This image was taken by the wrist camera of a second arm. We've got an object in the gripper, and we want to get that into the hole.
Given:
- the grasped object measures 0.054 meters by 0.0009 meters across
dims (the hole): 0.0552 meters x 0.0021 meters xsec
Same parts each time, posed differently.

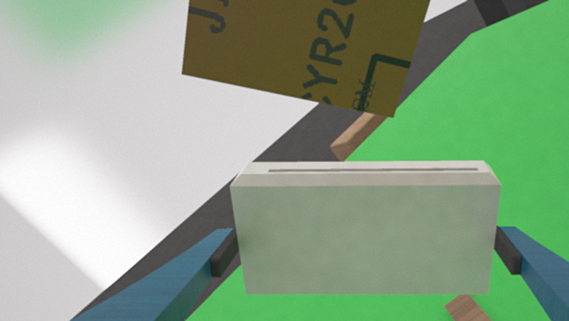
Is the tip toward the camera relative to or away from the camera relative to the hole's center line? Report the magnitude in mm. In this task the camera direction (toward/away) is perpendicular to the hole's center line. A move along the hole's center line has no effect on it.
Away, 4 mm
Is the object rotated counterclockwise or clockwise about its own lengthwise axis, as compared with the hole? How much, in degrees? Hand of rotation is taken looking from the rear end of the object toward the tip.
Counterclockwise, 15°
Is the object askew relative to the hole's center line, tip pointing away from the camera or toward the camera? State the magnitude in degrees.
Away, 3°
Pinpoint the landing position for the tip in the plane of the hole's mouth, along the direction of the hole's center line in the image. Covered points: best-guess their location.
(300, 166)
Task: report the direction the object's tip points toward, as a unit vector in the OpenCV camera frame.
[-0.27, 0.86, 0.44]
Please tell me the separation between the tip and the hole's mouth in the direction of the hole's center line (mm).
19 mm

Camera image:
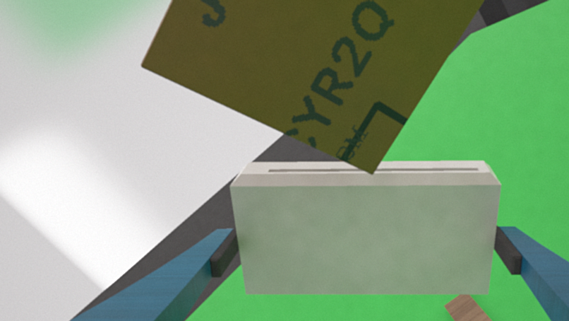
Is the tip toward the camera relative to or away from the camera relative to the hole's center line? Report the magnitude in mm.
Toward, 23 mm
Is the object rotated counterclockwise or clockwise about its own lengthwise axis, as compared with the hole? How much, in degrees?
Counterclockwise, 32°
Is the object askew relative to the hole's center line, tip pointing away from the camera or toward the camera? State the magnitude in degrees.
Toward, 8°
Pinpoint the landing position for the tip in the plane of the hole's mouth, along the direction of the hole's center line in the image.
(285, 212)
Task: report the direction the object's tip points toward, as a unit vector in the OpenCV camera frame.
[-0.53, 0.82, 0.22]
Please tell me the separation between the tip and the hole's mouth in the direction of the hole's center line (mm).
18 mm

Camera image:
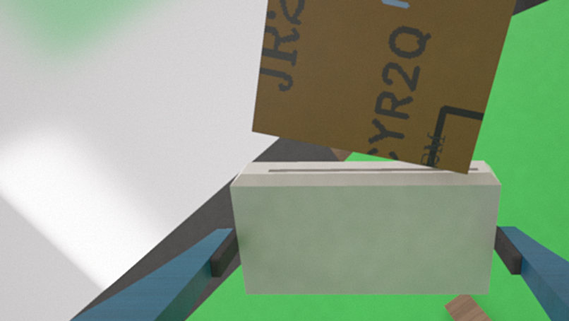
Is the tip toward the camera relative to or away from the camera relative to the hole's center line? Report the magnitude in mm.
Toward, 6 mm
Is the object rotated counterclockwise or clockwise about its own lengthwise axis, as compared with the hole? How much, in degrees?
0°
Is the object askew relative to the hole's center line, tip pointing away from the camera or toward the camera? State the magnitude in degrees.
Toward, 7°
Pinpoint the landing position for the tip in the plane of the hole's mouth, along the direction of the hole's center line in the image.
(361, 178)
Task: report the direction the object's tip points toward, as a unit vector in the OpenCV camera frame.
[-0.20, 0.93, 0.31]
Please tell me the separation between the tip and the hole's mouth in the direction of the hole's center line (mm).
7 mm

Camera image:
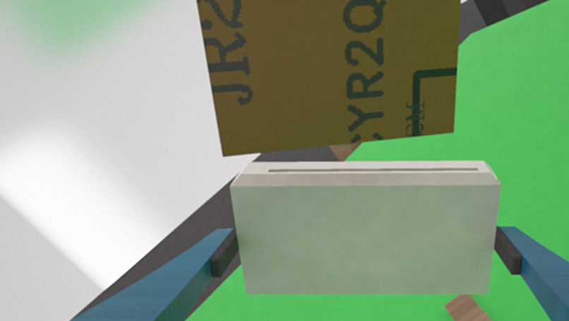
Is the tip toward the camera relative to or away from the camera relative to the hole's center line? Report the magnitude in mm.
Toward, 12 mm
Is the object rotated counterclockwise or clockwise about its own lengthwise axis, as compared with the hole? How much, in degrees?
Counterclockwise, 15°
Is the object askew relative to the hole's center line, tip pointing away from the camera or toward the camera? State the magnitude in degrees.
0°
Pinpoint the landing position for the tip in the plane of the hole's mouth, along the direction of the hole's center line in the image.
(345, 188)
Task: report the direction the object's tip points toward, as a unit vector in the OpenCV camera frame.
[0.03, 0.90, 0.43]
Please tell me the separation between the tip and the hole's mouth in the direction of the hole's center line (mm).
11 mm

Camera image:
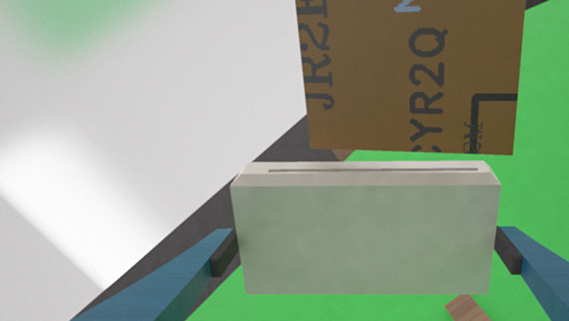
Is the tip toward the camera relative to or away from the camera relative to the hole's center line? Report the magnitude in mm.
Away, 3 mm
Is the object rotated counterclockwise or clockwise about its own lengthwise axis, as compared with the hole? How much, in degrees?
Clockwise, 14°
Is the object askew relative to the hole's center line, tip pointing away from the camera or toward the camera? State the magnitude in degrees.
Toward, 1°
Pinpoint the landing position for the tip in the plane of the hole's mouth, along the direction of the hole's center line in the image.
(405, 165)
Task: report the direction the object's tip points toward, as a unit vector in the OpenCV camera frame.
[0.05, 0.91, 0.41]
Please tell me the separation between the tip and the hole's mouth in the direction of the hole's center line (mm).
4 mm

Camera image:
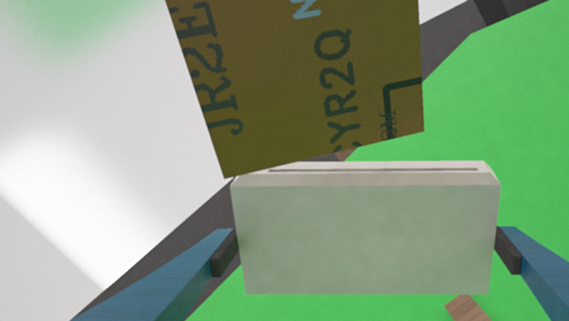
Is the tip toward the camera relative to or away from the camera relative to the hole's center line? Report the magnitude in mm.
Away, 2 mm
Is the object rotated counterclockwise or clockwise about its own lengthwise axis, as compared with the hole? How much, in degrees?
Counterclockwise, 17°
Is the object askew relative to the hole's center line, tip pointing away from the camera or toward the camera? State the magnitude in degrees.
Away, 9°
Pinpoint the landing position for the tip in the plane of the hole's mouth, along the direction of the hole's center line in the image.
(328, 169)
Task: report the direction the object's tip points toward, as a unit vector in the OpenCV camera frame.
[0.12, 0.82, 0.56]
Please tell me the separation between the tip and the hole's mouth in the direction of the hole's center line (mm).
4 mm

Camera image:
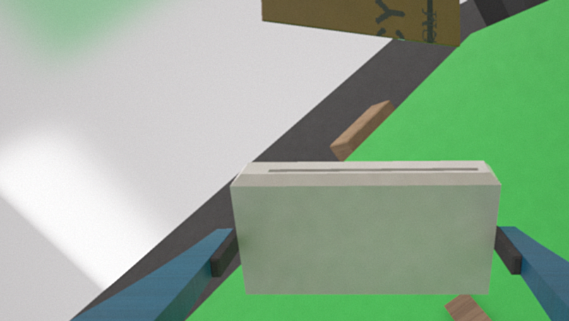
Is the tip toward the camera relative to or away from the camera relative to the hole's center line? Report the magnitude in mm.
Away, 7 mm
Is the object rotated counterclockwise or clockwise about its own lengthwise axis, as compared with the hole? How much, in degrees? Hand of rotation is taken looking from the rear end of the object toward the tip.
Counterclockwise, 28°
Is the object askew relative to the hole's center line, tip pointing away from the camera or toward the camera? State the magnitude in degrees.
Toward, 22°
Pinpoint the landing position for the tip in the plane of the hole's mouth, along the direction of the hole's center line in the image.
(371, 161)
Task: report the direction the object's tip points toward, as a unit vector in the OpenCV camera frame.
[0.01, 1.00, 0.06]
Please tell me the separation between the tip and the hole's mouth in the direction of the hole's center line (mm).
33 mm

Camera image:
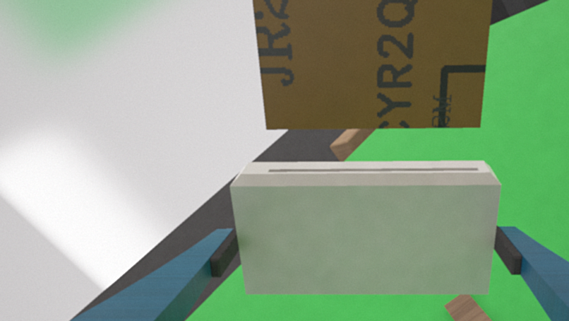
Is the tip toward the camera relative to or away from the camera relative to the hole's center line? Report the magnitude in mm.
0 mm
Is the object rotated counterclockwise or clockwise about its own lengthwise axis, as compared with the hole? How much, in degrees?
0°
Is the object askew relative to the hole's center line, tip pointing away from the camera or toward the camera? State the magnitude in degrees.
0°
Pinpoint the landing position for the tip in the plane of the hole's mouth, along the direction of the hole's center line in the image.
(372, 169)
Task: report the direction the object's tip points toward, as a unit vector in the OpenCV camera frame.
[0.02, 0.90, 0.43]
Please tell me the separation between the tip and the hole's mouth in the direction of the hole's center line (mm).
11 mm
